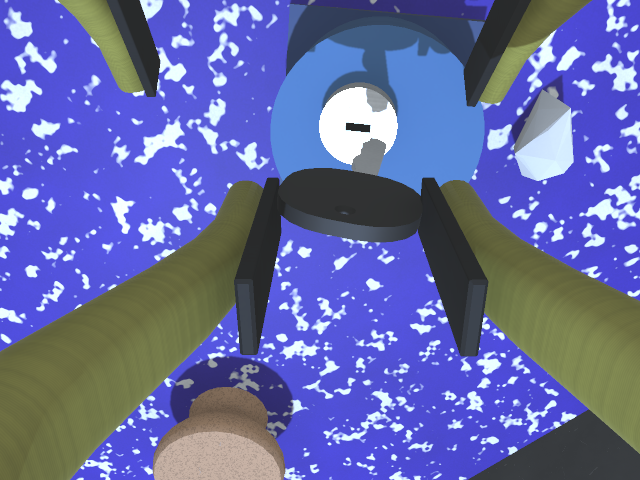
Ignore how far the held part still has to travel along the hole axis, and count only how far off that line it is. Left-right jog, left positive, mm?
4.9 mm
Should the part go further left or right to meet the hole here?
left
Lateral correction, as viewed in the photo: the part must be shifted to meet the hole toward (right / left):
Left
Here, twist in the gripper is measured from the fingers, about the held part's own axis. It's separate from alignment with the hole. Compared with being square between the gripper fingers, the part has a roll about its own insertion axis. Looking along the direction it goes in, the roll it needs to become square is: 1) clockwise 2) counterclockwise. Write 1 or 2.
2
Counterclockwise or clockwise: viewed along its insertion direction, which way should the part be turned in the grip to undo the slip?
It should be turned counterclockwise in the grip.
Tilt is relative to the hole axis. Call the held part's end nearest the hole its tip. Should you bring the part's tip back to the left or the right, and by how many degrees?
The left, 5.4°
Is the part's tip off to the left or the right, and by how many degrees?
The right, 5.4°
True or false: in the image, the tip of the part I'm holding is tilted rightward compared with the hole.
True
